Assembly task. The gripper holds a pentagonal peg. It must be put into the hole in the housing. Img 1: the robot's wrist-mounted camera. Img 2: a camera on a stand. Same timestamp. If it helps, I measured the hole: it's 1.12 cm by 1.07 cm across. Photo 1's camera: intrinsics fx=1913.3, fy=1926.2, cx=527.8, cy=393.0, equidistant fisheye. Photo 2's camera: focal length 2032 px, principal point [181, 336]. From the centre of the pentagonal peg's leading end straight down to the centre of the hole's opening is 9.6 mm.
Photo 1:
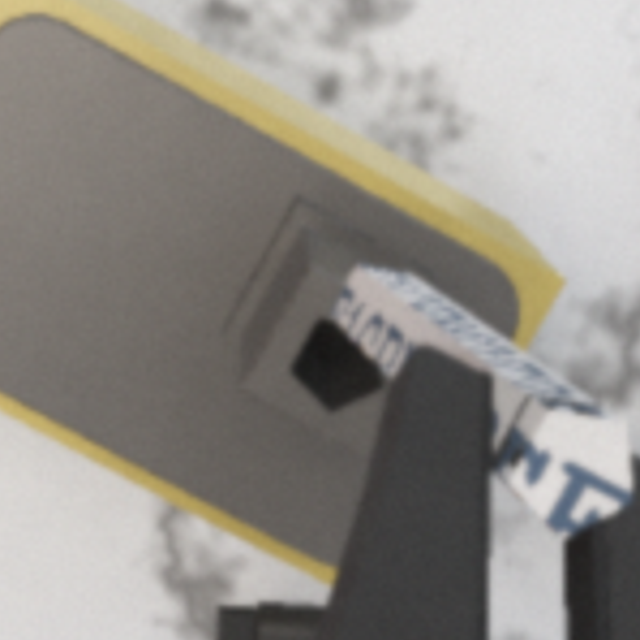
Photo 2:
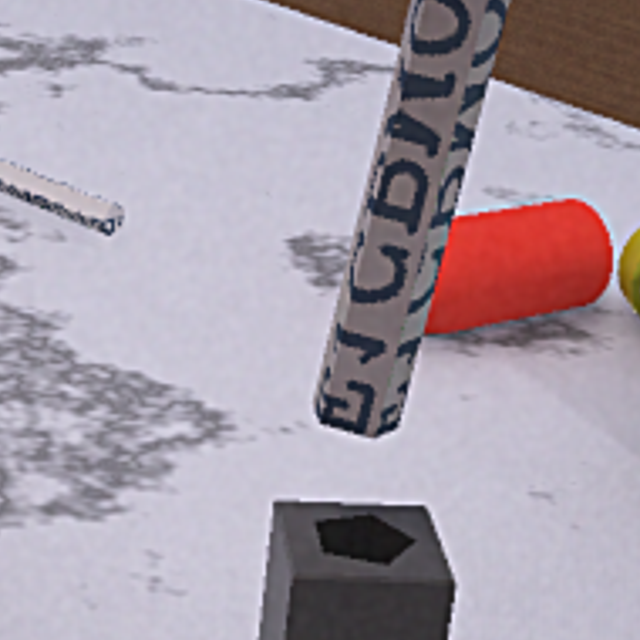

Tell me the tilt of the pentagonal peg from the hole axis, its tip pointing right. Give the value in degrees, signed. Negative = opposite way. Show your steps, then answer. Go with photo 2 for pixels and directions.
Tip at [352, 420]
30 mm back along its center line: [419, 155]
If it were straight, that would be at [386, 157]
The difference has a component of 33.0 px right
At about 9.74 px/mm, that's 33.0 / 9.74 = 3.4 mm
Its rear end leans asin(3.4 / 30) = 7° that way, so its tip points left
Final answer: -7
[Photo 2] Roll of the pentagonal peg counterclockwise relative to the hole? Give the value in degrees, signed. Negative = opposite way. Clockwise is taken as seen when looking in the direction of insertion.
0
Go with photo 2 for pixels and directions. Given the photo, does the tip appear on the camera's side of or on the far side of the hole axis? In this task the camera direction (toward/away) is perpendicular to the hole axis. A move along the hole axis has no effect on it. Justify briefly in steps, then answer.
Tip at [352, 420], hole at [362, 538]
Gap along the axis ≈ 9.6 mm
Pushed straight in, it lands at [342, 498]
Its miss has a component of 36.5 px away from the camera
Scale that way ≈ 4.31 px/mm
Offset = 36.5 / 4.31 = 8.5 mm
Final answer: Far side
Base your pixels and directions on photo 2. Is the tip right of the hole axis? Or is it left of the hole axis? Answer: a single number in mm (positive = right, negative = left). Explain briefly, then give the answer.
Tip at [352, 420], hole at [362, 538]
Gap along the axis ≈ 9.6 mm
Pushed straight in, it lands at [342, 498]
Its miss has a component of 24.9 px left
Scale that way ≈ 9.28 px/mm
Offset = 24.9 / 9.28 = 2.7 mm
Final answer: -2.7
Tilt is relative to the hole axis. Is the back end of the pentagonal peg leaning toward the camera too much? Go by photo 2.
No
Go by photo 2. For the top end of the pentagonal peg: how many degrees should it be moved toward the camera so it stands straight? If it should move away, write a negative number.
+6°
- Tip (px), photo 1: [376, 307]
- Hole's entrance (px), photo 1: [339, 363]
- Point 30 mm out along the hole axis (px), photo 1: [351, 425]
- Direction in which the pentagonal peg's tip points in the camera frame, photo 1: [-0.28, -0.21, 0.94]
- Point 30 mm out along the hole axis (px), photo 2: [397, 276]
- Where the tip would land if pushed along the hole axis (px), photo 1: [371, 292]
